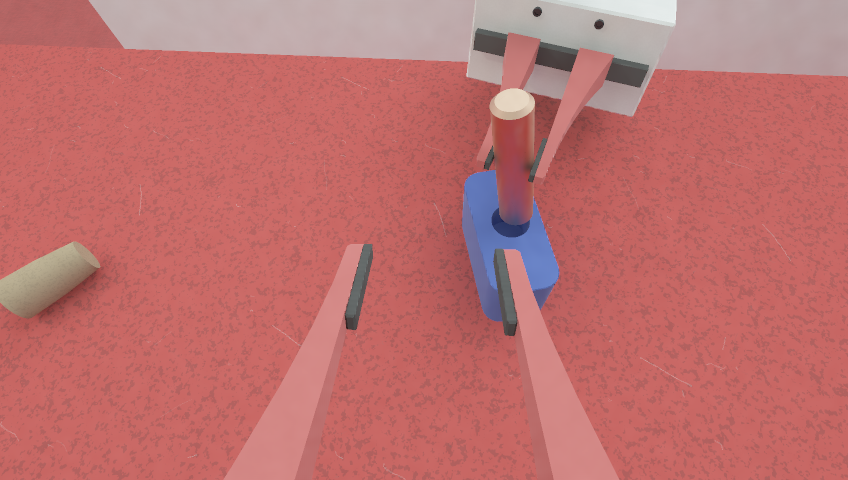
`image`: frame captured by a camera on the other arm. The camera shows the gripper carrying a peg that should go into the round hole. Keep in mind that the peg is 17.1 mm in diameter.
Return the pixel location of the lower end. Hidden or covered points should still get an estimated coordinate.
(516, 213)

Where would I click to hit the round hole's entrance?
(510, 220)

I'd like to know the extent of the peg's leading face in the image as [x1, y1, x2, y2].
[503, 203, 528, 224]

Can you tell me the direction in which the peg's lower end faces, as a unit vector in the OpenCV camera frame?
[0.19, 0.53, 0.83]

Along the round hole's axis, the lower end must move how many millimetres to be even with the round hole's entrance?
5 mm

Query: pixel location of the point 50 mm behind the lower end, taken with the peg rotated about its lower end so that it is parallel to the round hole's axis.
(533, 150)

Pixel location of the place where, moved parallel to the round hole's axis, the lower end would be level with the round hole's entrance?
(514, 218)

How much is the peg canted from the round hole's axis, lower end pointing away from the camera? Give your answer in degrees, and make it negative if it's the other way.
-1

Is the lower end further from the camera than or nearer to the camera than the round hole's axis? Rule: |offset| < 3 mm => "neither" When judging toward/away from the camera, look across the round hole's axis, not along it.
neither

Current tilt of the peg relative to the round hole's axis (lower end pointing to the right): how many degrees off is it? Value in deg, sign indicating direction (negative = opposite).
10
